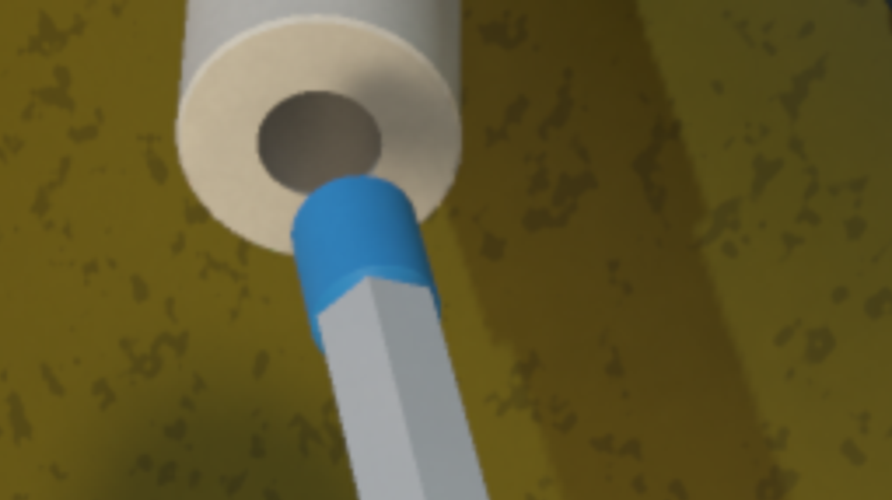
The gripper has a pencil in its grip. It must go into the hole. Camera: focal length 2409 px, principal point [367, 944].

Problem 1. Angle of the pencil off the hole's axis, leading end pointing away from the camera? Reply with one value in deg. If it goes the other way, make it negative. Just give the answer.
0.8
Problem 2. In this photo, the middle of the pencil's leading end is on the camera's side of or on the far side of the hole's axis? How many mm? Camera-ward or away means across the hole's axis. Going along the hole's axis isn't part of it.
5 mm to the camera's side
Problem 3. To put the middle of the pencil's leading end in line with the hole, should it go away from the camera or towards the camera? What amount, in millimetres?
5 mm away
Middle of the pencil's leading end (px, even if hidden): [351, 221]
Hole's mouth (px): [319, 145]
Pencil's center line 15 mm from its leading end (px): [383, 347]
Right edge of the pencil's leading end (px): [401, 218]
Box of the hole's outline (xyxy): [256, 90, 382, 197]
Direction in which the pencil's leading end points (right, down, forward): [-0.16, -0.80, 0.58]
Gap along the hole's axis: 16 mm
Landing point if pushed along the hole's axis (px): [354, 94]
